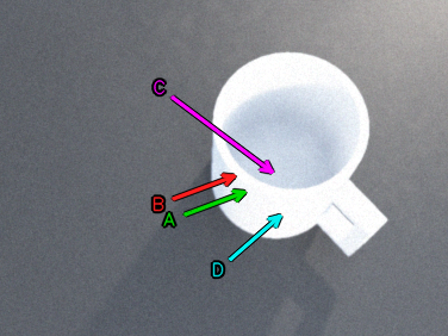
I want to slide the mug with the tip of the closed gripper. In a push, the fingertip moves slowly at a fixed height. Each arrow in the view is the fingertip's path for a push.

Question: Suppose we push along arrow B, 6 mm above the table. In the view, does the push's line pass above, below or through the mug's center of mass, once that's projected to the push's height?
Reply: Above it

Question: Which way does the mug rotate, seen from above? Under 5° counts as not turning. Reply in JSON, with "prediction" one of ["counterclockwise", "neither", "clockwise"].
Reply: {"prediction": "clockwise"}
